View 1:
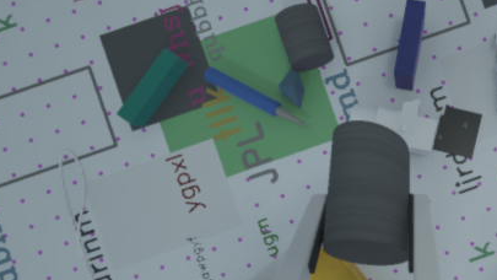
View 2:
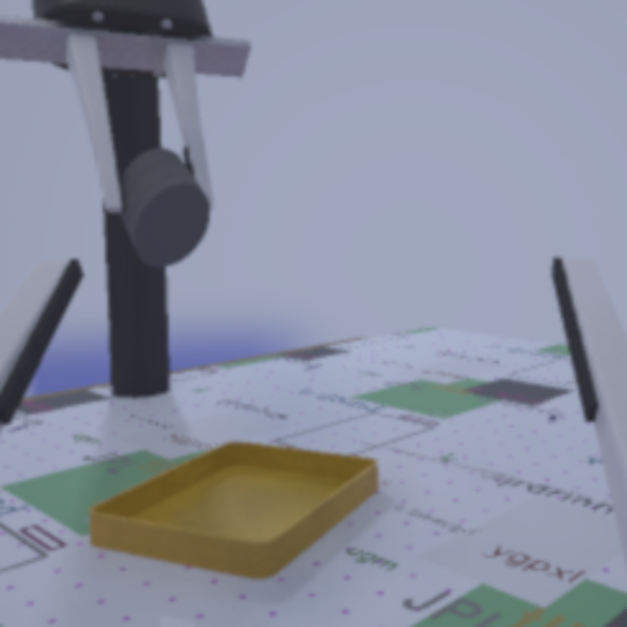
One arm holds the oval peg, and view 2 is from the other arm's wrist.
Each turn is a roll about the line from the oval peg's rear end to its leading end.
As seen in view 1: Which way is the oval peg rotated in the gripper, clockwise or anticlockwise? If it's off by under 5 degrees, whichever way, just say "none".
Anticlockwise
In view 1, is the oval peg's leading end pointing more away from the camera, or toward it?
Away
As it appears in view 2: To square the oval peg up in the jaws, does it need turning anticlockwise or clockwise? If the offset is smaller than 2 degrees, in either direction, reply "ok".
Anticlockwise
